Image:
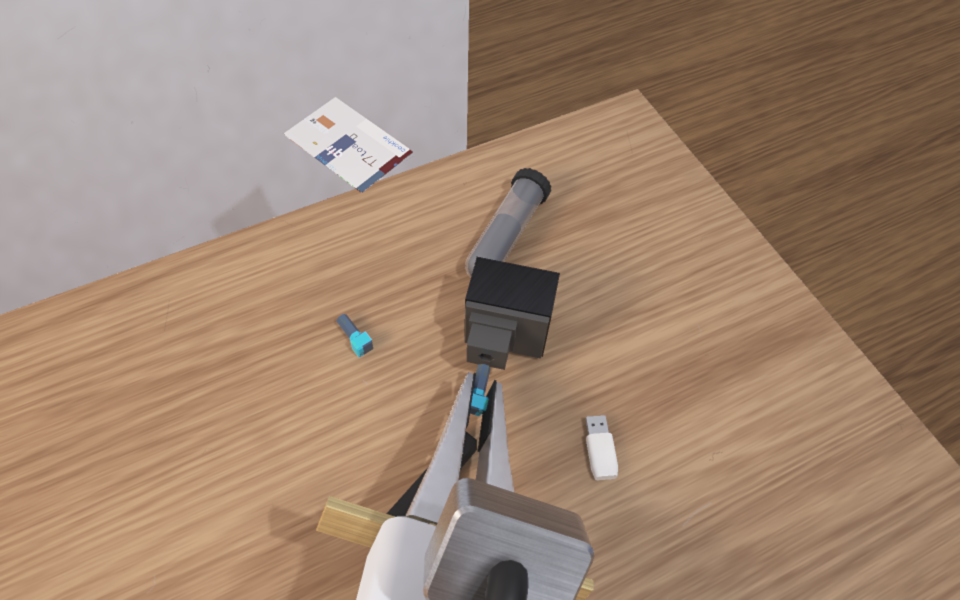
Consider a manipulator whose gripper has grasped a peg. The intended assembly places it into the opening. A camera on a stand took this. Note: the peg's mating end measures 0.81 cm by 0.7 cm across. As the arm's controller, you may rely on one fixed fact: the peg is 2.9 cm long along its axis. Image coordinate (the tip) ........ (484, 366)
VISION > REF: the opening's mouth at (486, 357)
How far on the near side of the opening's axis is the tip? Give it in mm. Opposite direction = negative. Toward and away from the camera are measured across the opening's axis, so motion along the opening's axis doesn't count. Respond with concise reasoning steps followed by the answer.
Tip at (484, 366), opening at (486, 357)
Gap along the axis ≈ 4.4 mm
Pushed straight in, it lands at (485, 360)
Its miss has a component of 2.6 px to the far side
Scale that way ≈ 0.77 px/mm
Offset = 2.6 / 0.77 = 3.4 mm
Final answer: -3.4

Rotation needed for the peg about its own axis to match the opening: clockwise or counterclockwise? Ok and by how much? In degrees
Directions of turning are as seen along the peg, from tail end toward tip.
Can't tell exactly from this view: probably between 6° clockwise and 28° counterclockwise. A closer look or another angle would help.

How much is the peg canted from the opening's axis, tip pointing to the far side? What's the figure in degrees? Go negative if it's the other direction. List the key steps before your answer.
Tip at (484, 366)
20 mm back along its center line: (477, 397)
If it were straight, that would be at (477, 397)
The difference has a component of 0.6 px to the far side
At about 0.71 px/mm, that's 0.6 / 0.71 = 0.8 mm
Its tail end leans asin(0.8 / 20) = 2° that way, so its tip points to the near side
Final answer: -2

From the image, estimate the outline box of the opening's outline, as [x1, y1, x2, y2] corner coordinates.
[478, 354, 493, 361]

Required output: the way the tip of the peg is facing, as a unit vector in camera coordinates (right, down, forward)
[0.21, -0.85, 0.47]
